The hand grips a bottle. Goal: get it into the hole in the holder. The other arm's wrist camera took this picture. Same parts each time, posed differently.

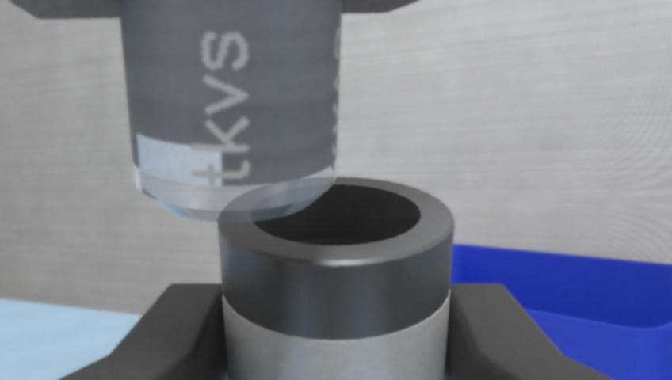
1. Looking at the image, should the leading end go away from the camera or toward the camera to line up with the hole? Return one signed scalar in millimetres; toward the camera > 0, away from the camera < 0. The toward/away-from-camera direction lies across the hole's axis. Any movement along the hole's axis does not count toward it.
-12.2
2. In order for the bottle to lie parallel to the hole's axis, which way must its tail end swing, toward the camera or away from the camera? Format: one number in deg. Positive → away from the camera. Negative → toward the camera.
+1
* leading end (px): (238, 192)

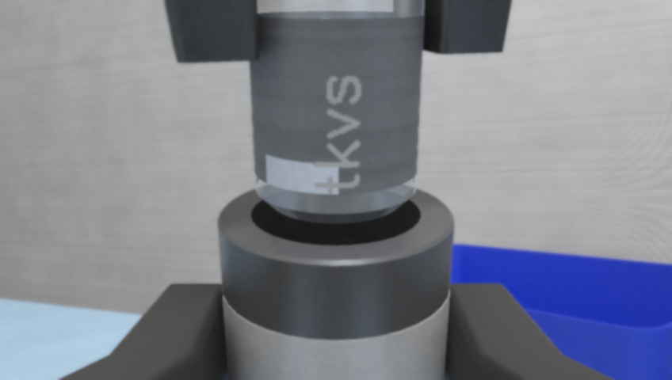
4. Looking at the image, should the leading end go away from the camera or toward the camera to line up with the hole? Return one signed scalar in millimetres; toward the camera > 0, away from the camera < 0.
0.0
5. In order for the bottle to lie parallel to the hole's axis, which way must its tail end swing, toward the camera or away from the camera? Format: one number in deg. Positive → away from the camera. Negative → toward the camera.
0
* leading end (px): (335, 199)

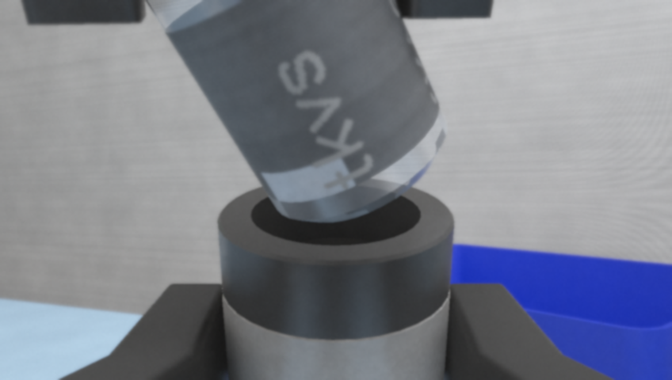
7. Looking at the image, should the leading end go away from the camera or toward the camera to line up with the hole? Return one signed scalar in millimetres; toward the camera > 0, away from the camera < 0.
-10.0
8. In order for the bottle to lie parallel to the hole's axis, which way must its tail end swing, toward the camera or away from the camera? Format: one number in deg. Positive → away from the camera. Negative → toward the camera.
+11
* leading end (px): (365, 173)

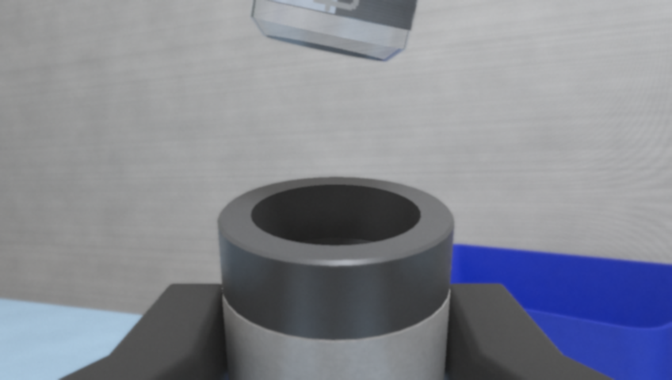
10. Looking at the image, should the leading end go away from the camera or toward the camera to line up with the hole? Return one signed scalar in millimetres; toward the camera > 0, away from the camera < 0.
+6.5
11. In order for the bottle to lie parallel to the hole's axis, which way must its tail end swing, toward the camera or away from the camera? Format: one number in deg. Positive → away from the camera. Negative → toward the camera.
-3
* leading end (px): (325, 48)

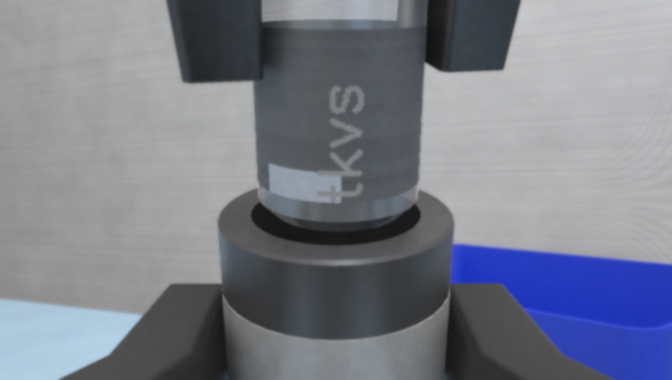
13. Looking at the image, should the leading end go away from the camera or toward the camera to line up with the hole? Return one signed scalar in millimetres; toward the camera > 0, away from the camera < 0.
+0.1
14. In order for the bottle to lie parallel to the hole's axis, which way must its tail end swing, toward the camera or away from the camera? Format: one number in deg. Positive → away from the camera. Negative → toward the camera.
0
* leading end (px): (338, 206)

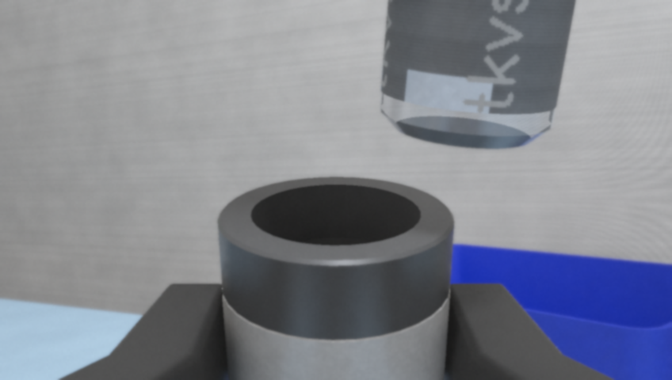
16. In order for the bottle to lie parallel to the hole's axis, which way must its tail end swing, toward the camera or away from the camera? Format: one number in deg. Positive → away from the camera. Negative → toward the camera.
0
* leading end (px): (461, 130)
